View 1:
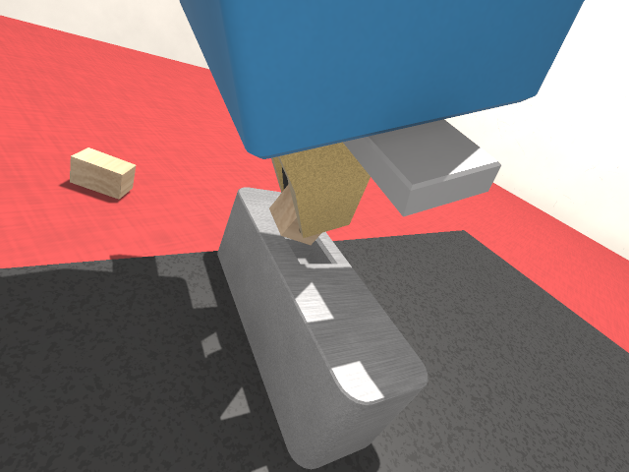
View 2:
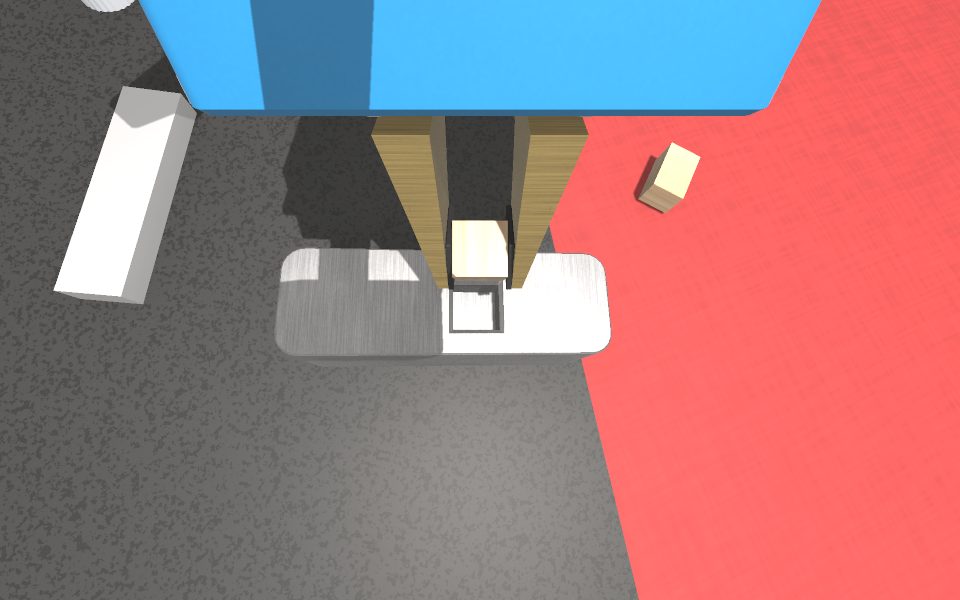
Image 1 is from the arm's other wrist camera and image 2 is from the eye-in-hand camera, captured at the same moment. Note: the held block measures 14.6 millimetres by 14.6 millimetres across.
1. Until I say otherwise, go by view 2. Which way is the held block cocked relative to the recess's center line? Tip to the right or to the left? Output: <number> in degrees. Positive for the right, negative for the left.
1
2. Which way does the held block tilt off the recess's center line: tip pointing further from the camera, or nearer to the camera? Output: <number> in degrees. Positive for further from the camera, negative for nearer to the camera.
16
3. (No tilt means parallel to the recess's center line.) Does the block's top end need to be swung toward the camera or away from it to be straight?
The top end needs to be swung away from the camera.
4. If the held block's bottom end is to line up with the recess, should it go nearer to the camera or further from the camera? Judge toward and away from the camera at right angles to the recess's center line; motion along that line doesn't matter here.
Nearer
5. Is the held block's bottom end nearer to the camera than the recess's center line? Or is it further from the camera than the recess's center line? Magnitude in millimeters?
13 mm further
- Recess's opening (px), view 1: x=310, y=249
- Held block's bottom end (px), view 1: x=289, y=227
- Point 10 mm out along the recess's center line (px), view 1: x=319, y=229
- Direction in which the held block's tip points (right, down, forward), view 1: [-0.62, 0.68, 0.39]
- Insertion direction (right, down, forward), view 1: [-0.39, 0.79, 0.48]
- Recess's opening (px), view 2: x=476, y=306
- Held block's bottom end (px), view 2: x=480, y=257
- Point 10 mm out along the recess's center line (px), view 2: x=479, y=298
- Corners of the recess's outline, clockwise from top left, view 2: x=453, y=283, x=499, y=284, x=500, y=329, x=453, y=329
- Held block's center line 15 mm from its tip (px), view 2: x=480, y=252
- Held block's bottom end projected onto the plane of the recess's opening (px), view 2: x=476, y=267
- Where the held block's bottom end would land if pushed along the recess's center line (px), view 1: x=280, y=247
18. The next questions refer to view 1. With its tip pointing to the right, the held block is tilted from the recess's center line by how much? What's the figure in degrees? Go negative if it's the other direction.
-15
